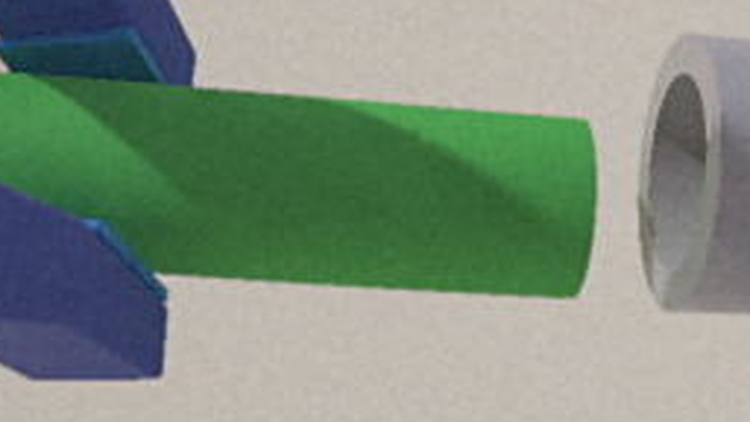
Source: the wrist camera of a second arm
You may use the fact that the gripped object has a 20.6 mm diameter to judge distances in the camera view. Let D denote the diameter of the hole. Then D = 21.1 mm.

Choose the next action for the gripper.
Shift the gripped object 5 mm toward the top of the picture and 12 mm to the near side. Then guide it straight in.
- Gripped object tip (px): [576, 208]
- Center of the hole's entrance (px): [675, 171]
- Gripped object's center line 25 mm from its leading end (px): [355, 193]
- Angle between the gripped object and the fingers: 74°
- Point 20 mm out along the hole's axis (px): [488, 157]
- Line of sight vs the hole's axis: 73°
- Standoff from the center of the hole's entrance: 8 mm
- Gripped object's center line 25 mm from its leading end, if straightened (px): [355, 193]
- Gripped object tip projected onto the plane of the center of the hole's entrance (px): [642, 213]
